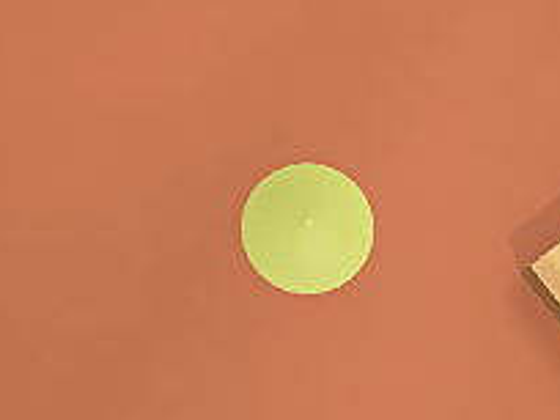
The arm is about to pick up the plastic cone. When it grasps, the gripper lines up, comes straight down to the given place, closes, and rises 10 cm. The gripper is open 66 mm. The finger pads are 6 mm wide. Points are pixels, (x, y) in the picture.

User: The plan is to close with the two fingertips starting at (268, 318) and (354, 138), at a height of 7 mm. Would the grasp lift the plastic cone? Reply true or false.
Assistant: false
